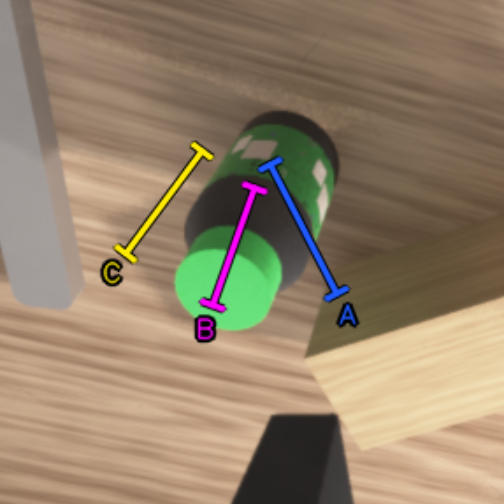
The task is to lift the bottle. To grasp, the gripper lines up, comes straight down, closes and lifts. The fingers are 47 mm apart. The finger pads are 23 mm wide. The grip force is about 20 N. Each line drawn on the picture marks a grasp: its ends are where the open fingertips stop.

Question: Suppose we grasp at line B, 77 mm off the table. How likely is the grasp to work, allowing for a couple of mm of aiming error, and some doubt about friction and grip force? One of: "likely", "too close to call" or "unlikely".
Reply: likely
